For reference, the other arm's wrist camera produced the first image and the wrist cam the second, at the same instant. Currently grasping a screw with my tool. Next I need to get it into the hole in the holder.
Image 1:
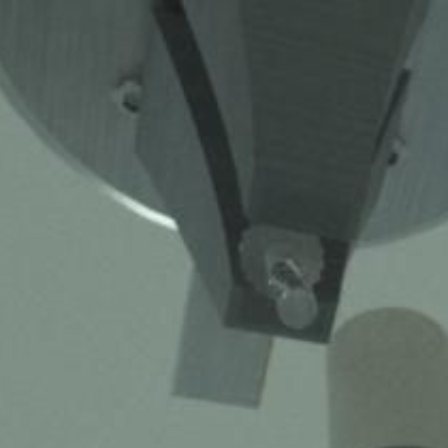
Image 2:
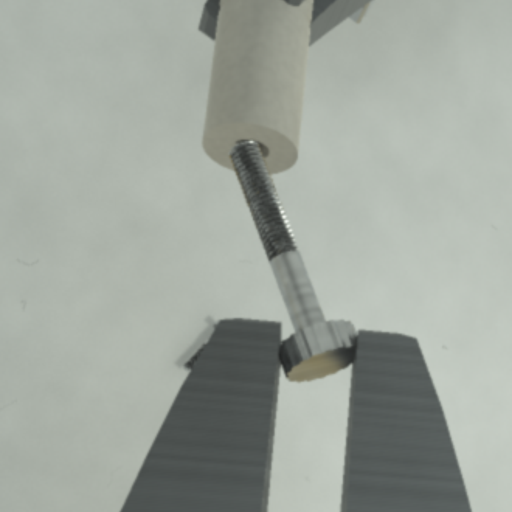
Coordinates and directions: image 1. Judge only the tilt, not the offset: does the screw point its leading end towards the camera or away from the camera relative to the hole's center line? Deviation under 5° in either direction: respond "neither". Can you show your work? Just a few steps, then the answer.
Leading end at (297, 309)
20 mm back along its center line: (282, 257)
If it were straight, that would be at (295, 162)
The difference has a component of 83.3 px away from the camera
At about 10.36 px/mm, that's 83.3 / 10.36 = 8.0 mm
Its back end leans asin(8.0 / 20) = 24° that way, so its leading end points towards the camera
So: Towards

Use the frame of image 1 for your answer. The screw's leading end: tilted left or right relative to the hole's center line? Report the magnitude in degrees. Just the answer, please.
5° right

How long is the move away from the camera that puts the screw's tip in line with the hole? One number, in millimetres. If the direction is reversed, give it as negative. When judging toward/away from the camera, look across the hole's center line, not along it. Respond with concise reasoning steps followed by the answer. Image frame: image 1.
Image 1: leading end at (297, 309), hole at (390, 360)
Image 2: leading end at (243, 149), hole at (250, 150)
Let g be the gap along the axis, d the offset away from image 1's camera, and s the offset to the right in image 1
s ≈ -6.6 mm
In image 1 it looks 4.1 mm out along the axis: 0.62 g - 0.78 d - 0.04 s = 4.1
In image 2 it looks 0.0 mm out along the axis: 0.86 g + 0.08 d + 0.51 s = 0.0
Solving: g = 4.1 mm, d = -1.7 mm
So: 1.7

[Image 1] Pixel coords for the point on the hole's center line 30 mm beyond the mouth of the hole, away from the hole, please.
(373, 142)

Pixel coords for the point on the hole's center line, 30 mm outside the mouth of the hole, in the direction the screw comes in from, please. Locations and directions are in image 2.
(217, 437)

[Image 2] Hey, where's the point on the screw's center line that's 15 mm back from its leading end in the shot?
(297, 292)

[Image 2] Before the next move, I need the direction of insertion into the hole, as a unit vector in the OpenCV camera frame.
[0.05, -0.95, 0.29]

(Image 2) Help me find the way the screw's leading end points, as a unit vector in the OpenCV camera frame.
[-0.36, -0.91, 0.21]

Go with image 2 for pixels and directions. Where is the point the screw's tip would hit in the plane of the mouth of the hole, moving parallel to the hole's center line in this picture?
(248, 110)

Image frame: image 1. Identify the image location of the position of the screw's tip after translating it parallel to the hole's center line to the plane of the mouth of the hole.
(298, 344)

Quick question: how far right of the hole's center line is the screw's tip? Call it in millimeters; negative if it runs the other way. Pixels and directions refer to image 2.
-0.6

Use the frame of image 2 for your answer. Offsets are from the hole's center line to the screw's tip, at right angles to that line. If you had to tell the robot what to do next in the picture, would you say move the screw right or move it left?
I'd say move it right.
